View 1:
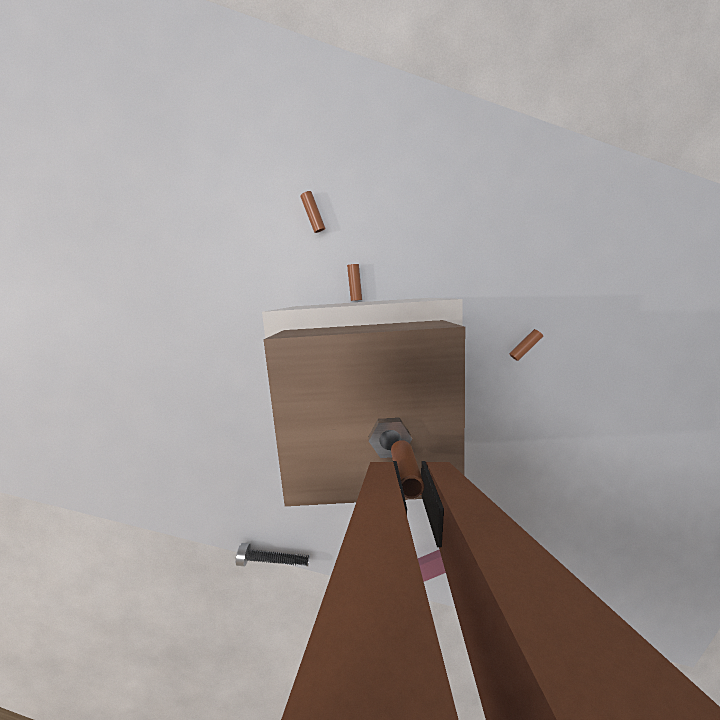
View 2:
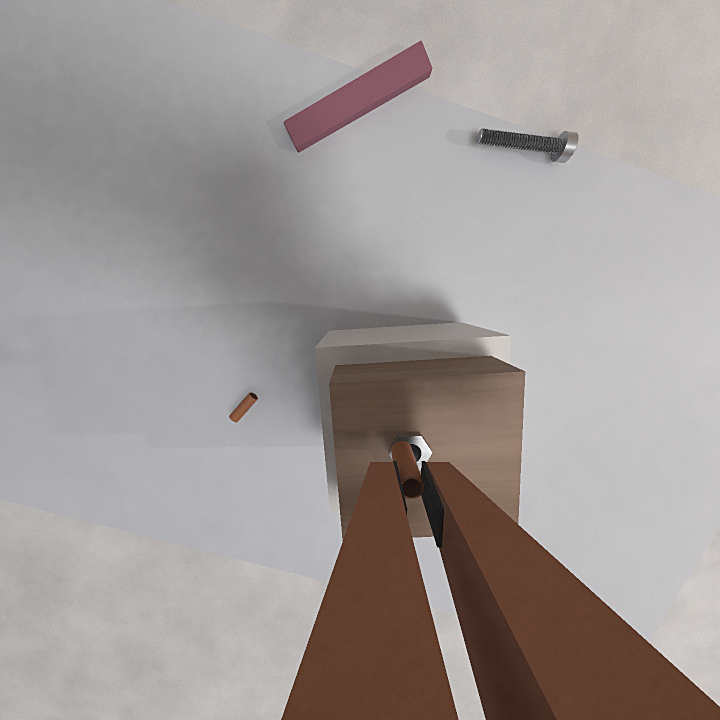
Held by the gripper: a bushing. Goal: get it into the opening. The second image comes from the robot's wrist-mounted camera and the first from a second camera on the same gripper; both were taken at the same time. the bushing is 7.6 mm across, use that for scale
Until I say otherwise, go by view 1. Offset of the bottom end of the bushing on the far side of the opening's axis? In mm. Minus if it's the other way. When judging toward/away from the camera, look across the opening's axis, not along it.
4

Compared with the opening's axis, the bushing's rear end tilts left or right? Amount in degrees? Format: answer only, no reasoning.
0.0°

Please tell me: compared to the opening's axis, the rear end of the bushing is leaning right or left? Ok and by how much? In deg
0.0°
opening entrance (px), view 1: (390, 440)
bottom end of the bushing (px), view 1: (401, 450)
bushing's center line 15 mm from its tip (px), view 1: (407, 473)
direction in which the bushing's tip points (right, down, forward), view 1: [0.00, -0.20, 0.98]
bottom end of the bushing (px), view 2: (401, 450)
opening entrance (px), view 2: (410, 453)
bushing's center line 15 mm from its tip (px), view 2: (407, 473)
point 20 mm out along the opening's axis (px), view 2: (420, 485)
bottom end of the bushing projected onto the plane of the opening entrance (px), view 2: (400, 447)
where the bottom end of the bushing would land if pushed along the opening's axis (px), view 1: (400, 446)
